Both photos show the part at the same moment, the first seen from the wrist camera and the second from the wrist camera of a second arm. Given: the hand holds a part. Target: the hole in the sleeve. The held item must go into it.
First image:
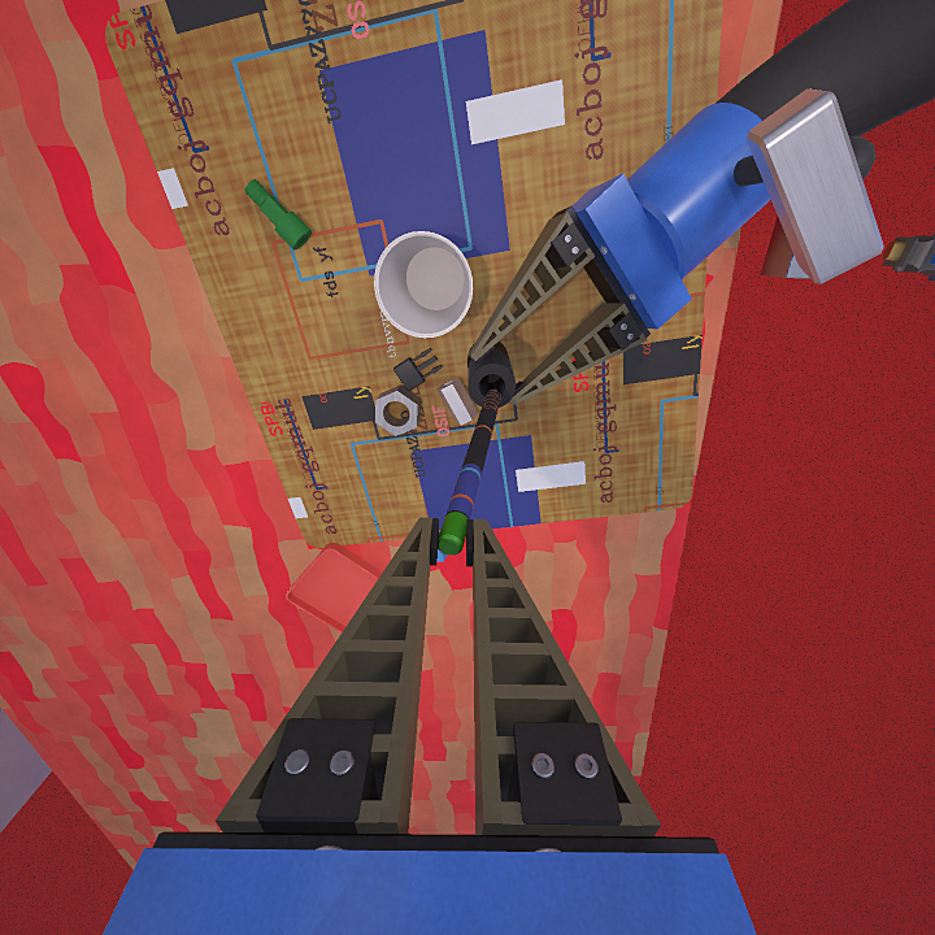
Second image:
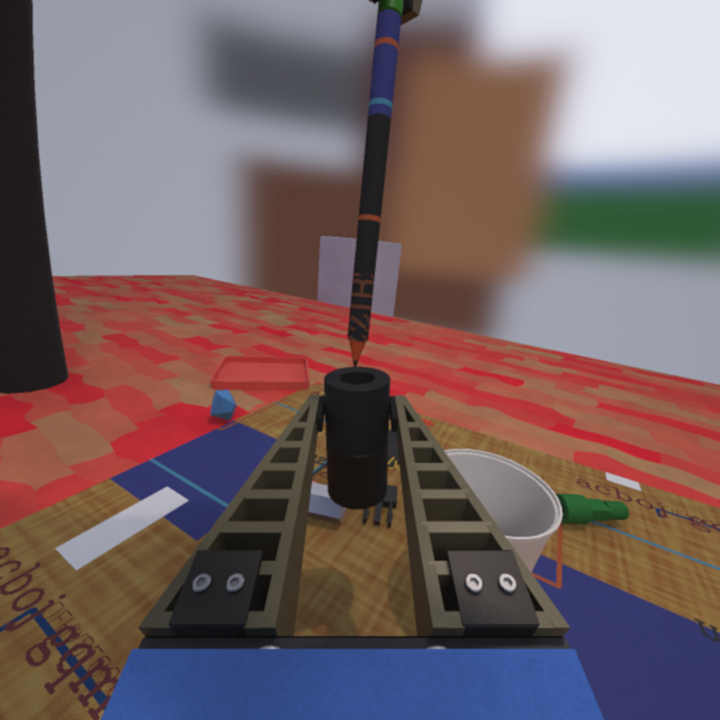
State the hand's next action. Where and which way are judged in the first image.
Tilt the part's tail end 9° right, pivoting on its leading end. Then guide it straight in.
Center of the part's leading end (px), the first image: x=495, y=389
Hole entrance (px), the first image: x=492, y=387
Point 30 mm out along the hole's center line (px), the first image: x=494, y=405
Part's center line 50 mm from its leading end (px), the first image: x=485, y=423
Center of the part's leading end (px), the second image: x=355, y=366
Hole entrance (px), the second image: x=357, y=377
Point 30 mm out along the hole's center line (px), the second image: x=356, y=312
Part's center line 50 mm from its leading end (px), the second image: x=366, y=251
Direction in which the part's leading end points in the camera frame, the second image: [-0.10, 0.98, 0.18]
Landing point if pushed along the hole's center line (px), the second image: x=355, y=378
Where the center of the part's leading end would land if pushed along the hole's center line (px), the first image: x=495, y=386
